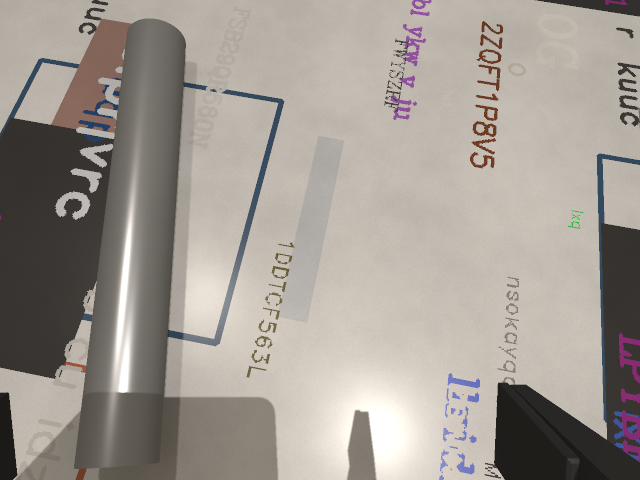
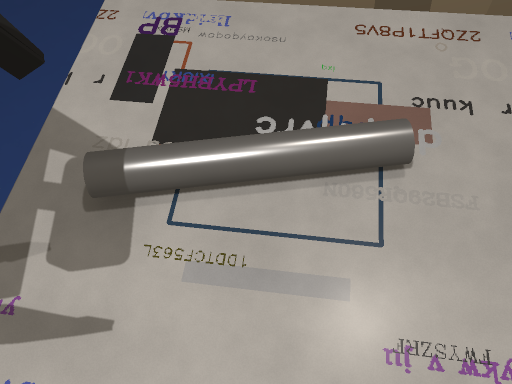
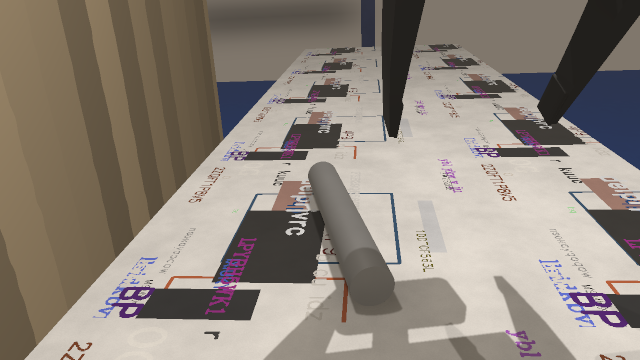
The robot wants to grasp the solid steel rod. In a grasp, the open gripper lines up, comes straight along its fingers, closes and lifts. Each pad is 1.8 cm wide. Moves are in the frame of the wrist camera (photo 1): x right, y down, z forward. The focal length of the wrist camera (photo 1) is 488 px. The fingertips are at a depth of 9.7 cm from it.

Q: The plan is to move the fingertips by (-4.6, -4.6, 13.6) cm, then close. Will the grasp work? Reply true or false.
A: true

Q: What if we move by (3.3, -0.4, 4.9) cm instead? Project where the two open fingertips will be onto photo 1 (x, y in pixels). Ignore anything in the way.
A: (228, 355) and (545, 349)

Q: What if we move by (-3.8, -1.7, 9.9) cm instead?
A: (74, 291) and (313, 288)

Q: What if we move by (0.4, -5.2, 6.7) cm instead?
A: (151, 197) and (434, 195)
